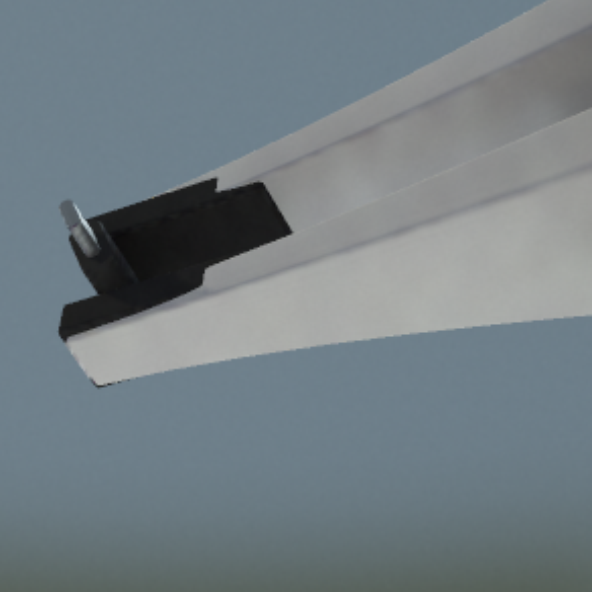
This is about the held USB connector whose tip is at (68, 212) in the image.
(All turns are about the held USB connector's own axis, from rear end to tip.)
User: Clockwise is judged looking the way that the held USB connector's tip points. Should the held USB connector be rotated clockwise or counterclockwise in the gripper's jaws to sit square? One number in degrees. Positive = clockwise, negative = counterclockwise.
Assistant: -23
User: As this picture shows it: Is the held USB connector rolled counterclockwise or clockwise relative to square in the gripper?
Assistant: counterclockwise
